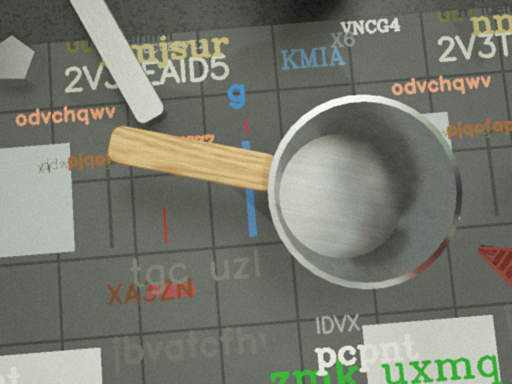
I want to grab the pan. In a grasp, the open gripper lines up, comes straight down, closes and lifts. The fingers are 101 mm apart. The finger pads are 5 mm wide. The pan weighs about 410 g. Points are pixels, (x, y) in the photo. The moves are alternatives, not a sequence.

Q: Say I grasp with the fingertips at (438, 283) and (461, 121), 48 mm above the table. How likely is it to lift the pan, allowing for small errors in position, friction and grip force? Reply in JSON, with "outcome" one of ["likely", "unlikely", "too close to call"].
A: {"outcome": "unlikely"}

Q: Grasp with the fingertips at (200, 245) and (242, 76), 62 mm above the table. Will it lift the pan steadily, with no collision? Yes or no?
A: No

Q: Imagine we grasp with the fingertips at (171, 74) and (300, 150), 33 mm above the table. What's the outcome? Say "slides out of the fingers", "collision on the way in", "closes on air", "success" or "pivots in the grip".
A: success
